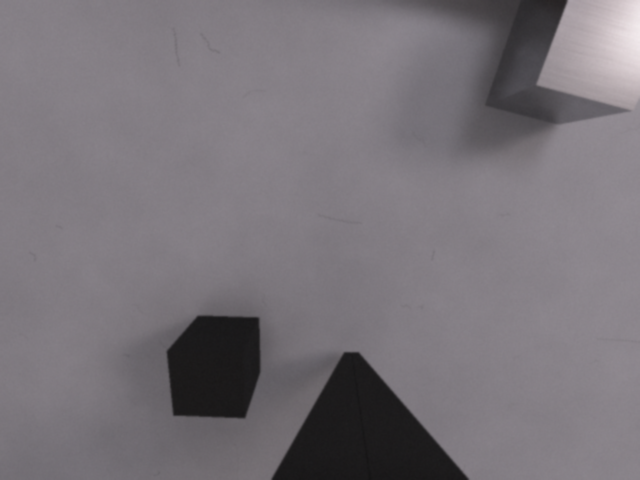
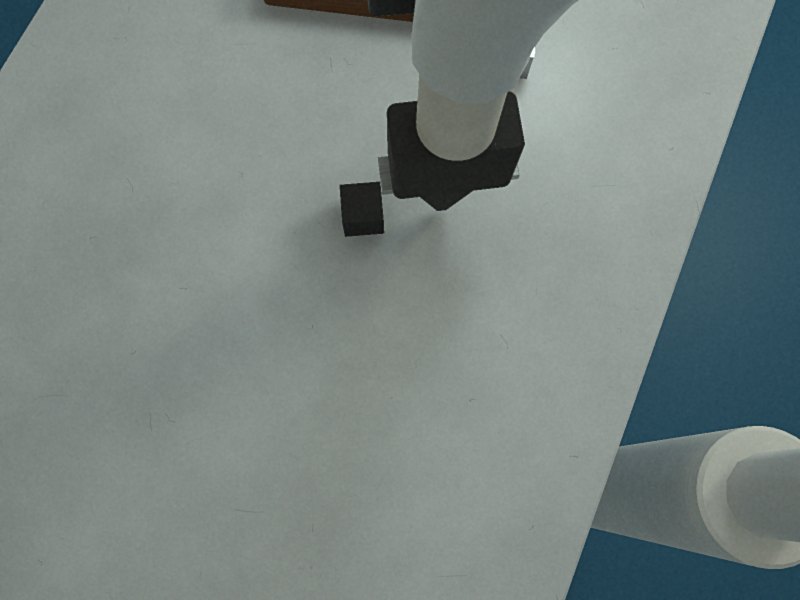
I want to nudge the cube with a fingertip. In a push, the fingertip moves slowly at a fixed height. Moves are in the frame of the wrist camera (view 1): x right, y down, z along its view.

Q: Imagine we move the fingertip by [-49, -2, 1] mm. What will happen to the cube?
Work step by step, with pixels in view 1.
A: The push goes from [351, 356] to [244, 351].
In view 1, it goes mostly left.
The center of mass is at [219, 362]. Projected to the push's height, it's at [225, 351].
The push's line passes through the center of mass.
Pushing left, through the center of mass, slides it with almost no turn.
Answer: It slides along with almost no turn.
